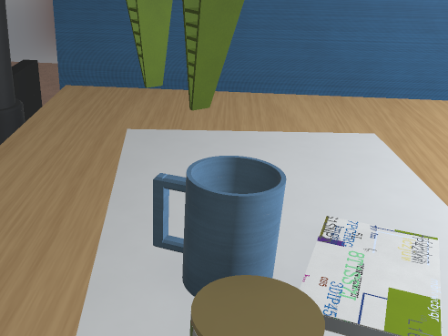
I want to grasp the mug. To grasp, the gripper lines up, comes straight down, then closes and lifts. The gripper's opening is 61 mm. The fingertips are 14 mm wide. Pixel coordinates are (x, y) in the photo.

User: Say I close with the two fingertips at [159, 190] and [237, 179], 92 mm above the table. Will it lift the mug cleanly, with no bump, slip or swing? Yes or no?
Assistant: Yes
